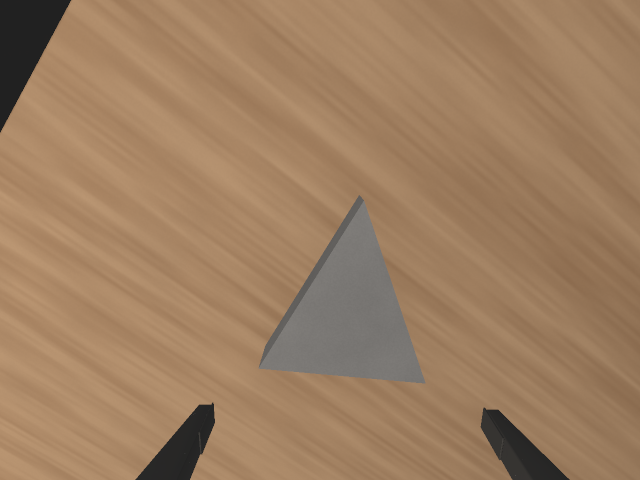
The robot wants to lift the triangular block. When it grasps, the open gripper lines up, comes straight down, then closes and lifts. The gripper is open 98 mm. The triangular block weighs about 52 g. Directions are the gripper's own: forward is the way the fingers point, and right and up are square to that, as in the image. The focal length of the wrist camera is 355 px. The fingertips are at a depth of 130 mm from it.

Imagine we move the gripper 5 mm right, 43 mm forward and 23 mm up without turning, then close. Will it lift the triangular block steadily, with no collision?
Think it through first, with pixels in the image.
Open fingertips: (249, 305) and (459, 308)
Their height above the table: 6 mm
Way in: clear.
The fingers overlap it by 14 mm from their tips.
Width at the pads: 52 mm
Once gripped, the pads press on it about 25° from head-on.
Weight: about 52 g
Center of mass: (347, 312), 2 mm horizontally from the middle of where it's gripped
The pads can hold that.
Answer: Yes
